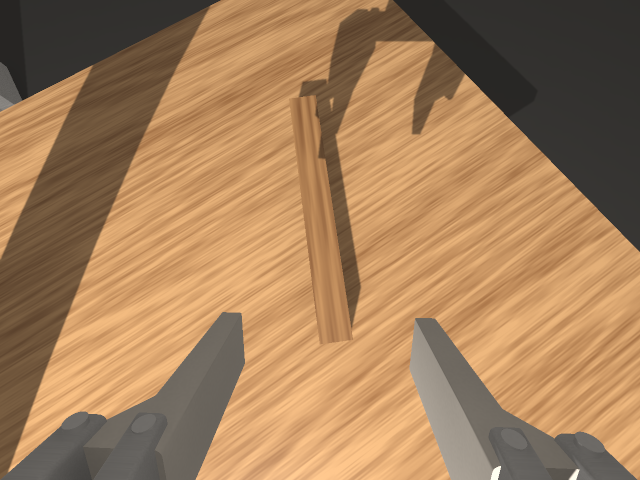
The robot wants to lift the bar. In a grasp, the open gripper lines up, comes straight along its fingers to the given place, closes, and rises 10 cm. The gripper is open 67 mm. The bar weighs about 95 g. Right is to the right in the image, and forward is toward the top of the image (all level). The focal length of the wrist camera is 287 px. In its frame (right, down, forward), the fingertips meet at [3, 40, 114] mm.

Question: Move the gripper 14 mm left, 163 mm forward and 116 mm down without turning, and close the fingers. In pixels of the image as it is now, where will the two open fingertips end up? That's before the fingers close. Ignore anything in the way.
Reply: [274, 144] and [346, 145]

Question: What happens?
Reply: It's held firmly, and lifts cleanly.

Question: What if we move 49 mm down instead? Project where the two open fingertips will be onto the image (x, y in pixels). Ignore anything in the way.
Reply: [268, 331] and [387, 335]

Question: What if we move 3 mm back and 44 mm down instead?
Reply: [265, 337] and [389, 341]

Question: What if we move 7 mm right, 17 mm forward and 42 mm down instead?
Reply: [278, 300] and [400, 304]

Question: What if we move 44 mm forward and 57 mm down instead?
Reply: [273, 258] and [380, 260]

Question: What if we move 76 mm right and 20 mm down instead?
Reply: [418, 335] and [567, 340]

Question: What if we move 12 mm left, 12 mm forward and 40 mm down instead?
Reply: [243, 309] and [366, 312]

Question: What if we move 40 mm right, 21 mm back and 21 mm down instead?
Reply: [341, 383] and [492, 389]

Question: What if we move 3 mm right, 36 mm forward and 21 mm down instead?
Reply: [265, 260] and [400, 264]
